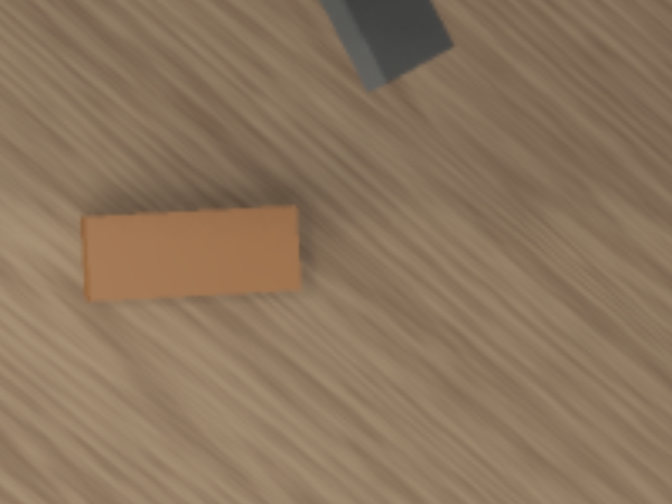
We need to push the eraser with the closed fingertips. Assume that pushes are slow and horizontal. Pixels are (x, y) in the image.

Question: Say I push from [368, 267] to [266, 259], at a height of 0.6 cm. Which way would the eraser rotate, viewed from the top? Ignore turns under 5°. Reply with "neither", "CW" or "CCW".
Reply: neither
